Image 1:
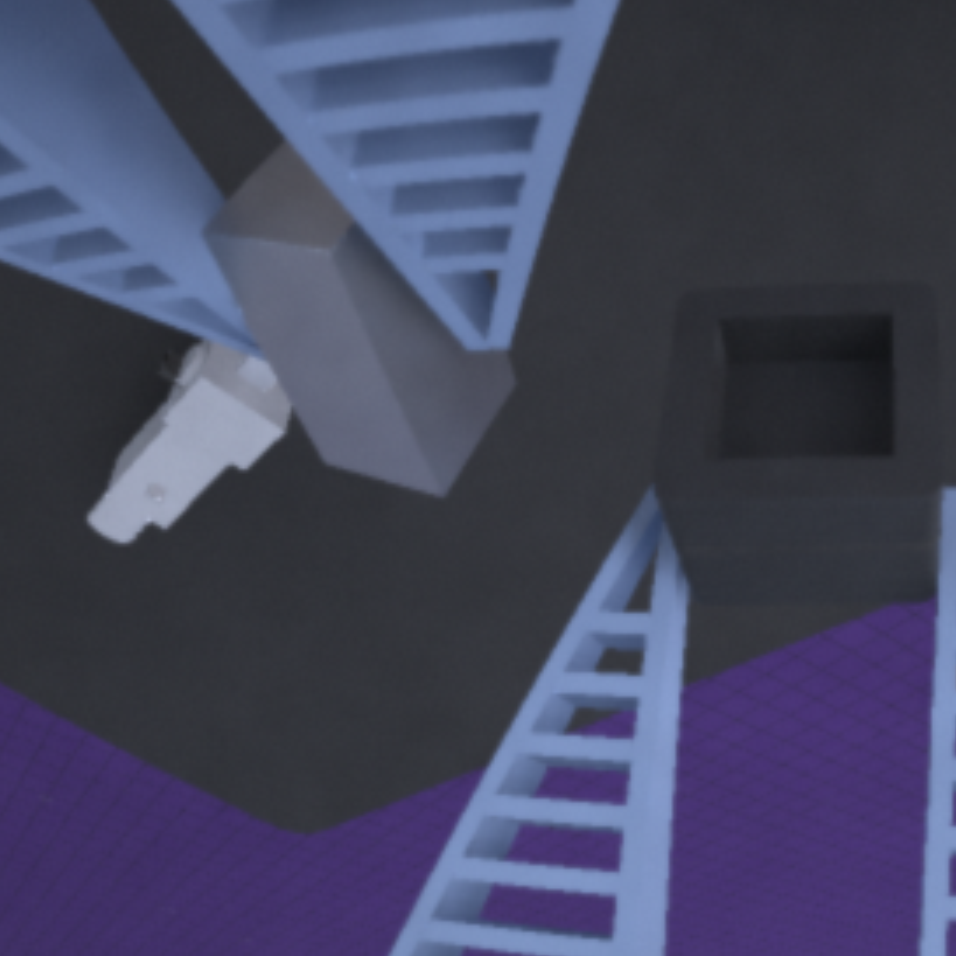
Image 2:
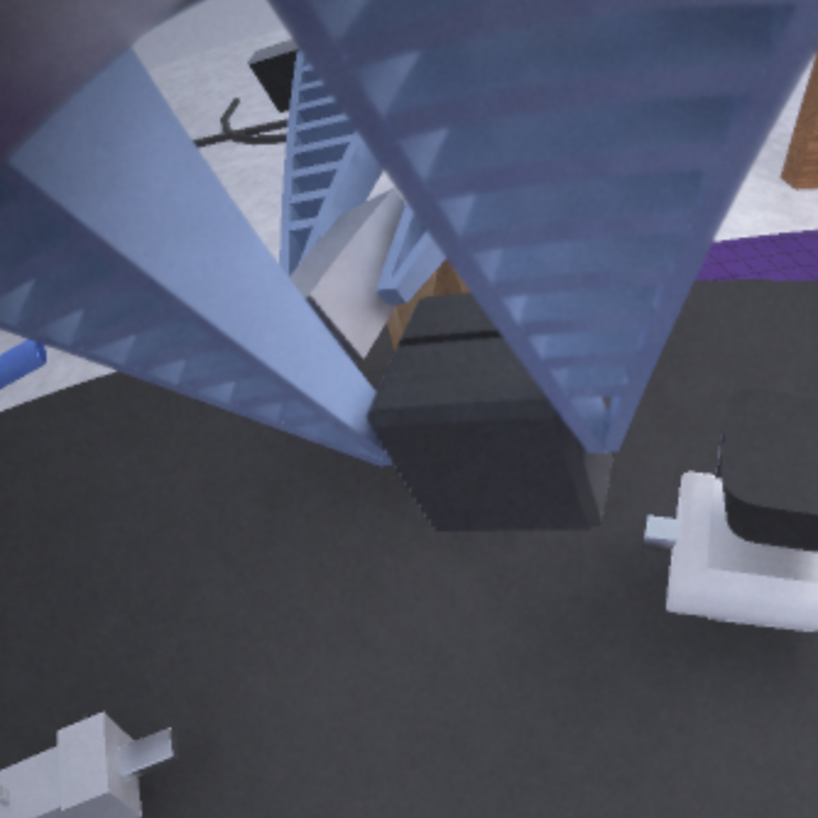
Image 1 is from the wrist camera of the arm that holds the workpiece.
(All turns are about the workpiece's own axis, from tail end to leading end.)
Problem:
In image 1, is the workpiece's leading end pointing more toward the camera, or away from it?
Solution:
away

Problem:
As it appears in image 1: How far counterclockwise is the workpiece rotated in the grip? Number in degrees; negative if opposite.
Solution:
-18
